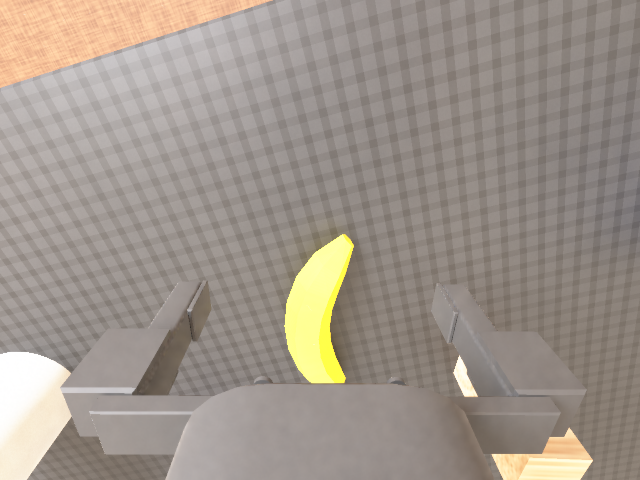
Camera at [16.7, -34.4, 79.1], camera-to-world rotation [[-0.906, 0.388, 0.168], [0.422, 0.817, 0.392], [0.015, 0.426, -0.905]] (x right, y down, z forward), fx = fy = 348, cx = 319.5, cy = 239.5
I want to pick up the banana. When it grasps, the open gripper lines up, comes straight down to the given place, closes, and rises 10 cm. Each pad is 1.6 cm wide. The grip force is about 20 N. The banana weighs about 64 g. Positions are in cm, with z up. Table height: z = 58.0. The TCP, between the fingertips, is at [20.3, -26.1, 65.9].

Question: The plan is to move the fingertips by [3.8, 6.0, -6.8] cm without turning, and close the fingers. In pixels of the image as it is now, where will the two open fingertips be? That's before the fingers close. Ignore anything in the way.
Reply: [237, 323] and [378, 324]

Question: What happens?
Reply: It's held firmly, and lifts cleanly.

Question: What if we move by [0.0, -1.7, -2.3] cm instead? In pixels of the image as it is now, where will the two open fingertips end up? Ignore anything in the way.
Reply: [203, 242] and [409, 245]

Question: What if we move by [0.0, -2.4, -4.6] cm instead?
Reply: [209, 213] and [394, 216]

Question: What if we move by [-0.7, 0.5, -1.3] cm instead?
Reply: [234, 281] and [440, 283]

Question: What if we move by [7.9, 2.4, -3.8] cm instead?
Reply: [137, 336] and [302, 337]

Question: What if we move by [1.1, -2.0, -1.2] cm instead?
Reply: [172, 256] and [390, 258]

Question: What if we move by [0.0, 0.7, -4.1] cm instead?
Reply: [236, 262] and [414, 265]

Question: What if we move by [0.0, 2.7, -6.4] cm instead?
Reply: [259, 269] and [415, 271]
